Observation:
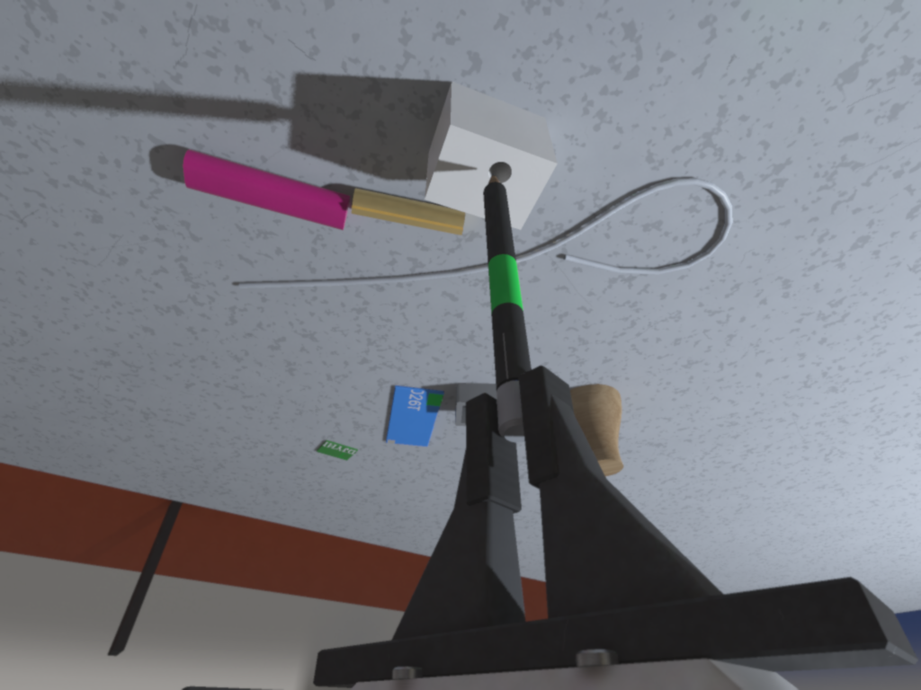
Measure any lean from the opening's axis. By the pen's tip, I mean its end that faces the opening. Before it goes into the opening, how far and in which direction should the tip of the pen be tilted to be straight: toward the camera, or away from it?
3.9° toward the camera

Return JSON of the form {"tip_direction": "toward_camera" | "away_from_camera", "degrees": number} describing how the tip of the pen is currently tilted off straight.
{"tip_direction": "away_from_camera", "degrees": 3.9}

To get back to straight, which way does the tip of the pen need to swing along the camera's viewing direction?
Toward the camera

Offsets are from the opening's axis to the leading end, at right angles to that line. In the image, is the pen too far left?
Yes

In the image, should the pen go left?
No

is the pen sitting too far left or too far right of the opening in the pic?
too far left

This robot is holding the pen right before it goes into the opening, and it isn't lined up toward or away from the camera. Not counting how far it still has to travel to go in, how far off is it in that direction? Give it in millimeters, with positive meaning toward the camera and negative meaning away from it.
+1.9 mm

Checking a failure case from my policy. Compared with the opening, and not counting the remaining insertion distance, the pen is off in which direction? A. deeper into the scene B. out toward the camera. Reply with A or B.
B

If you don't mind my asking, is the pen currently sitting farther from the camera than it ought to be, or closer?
closer
